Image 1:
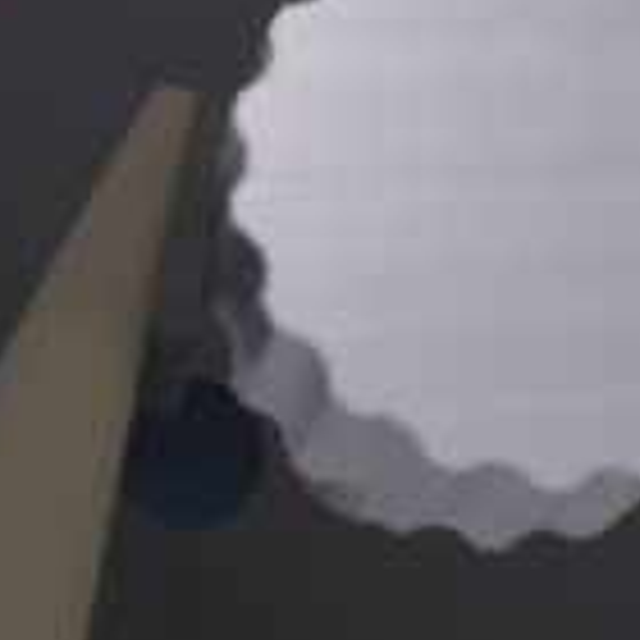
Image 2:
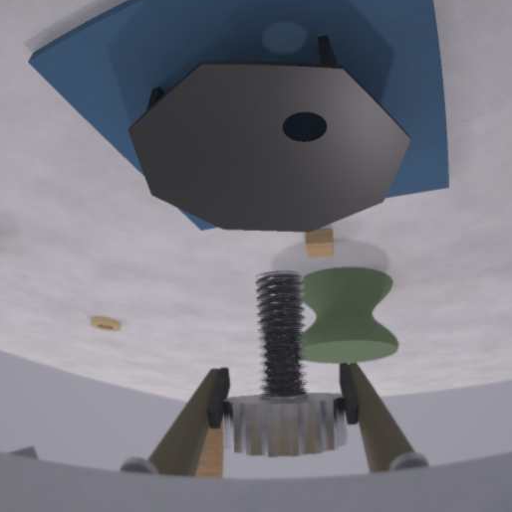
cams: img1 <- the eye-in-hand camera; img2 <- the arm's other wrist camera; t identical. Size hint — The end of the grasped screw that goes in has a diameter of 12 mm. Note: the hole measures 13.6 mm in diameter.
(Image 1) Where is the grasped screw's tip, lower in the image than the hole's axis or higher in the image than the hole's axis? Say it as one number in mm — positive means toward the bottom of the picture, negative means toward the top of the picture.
2
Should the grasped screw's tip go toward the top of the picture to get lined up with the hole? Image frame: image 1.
yes
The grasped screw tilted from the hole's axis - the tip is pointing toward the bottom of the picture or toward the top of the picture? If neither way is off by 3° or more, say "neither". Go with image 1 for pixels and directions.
down
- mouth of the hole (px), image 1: (188, 452)
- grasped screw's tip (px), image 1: (373, 435)
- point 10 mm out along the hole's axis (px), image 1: (200, 444)
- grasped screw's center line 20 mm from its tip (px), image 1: (443, 332)
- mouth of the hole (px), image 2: (304, 127)
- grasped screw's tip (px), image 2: (279, 275)
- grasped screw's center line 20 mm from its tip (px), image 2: (282, 358)
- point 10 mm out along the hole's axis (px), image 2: (305, 152)
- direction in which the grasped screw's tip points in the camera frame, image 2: [-0.03, -0.96, 0.27]
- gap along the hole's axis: 48 mm
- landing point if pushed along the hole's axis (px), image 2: (280, 126)
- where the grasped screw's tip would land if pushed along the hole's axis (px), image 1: (265, 477)
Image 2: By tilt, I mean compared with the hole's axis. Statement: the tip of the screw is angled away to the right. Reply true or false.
false
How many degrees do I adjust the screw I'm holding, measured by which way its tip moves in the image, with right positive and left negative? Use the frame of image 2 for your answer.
3°
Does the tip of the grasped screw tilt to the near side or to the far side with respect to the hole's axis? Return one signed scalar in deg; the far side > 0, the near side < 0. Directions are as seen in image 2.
-12
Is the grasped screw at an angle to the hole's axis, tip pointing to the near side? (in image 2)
yes
